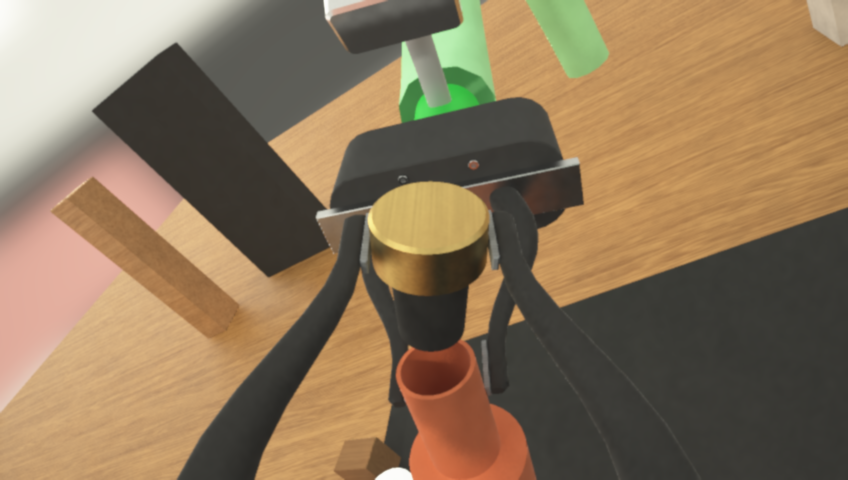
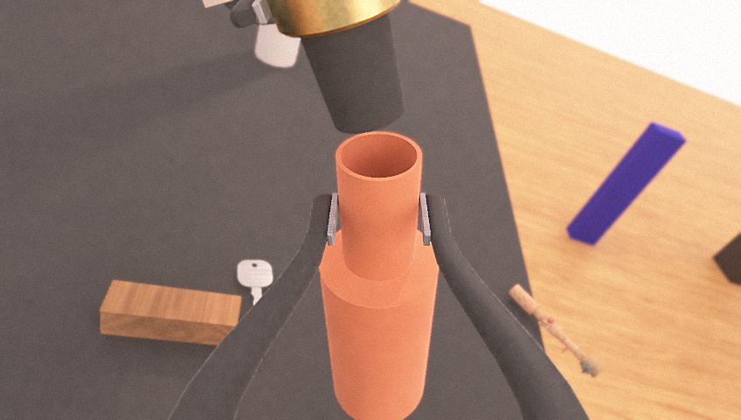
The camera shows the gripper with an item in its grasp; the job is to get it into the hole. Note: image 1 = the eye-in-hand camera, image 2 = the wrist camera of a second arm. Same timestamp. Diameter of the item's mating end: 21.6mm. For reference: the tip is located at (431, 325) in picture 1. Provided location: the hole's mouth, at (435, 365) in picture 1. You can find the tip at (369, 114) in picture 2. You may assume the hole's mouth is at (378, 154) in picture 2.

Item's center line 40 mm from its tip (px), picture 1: (428, 216)
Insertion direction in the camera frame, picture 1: [0.25, 0.81, 0.53]
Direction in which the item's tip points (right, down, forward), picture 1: [0.02, 0.79, 0.61]
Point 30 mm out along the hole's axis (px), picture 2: (378, 53)
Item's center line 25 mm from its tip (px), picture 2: (342, 19)
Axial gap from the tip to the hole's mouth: 14 mm
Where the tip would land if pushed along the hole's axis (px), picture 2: (370, 159)
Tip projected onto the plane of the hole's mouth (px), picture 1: (443, 358)
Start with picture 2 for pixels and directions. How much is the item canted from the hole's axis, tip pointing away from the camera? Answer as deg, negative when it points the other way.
-4
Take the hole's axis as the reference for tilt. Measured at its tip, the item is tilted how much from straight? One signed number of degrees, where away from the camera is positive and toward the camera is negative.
-4°
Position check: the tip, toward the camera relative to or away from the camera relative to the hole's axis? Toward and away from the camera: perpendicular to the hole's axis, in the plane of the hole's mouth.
Toward
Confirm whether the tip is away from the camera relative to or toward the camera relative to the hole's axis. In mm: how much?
Toward, 2 mm
